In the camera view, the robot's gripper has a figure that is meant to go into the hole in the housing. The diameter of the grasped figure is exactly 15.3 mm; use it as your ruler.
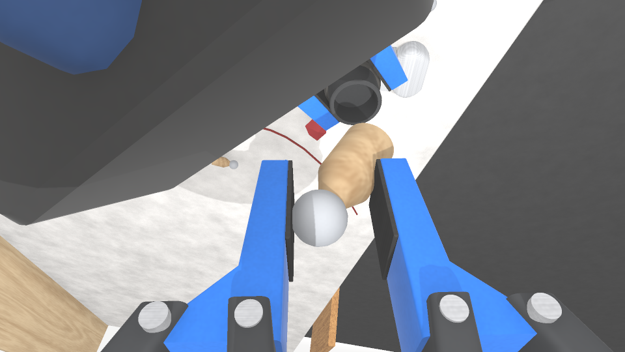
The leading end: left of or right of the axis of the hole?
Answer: right
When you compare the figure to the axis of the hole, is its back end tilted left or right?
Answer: left
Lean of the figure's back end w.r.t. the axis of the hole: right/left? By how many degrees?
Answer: left, 29°
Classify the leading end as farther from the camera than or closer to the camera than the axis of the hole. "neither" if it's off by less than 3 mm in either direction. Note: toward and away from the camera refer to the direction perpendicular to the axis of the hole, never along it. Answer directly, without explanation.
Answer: neither
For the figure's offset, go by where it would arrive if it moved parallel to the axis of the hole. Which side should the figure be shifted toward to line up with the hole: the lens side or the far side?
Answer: the far side
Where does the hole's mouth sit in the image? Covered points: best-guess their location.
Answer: (355,104)
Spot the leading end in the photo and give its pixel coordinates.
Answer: (369,144)
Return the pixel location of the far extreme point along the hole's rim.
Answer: (359,121)
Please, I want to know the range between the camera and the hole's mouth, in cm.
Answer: 12.8 cm
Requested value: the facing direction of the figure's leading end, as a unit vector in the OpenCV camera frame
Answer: [0.48, -0.62, 0.62]
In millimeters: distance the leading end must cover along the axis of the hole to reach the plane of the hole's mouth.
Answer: 25 mm
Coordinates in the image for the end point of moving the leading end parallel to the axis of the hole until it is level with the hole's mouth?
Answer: (359,99)
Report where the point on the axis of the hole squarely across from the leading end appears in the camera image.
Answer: (365,149)
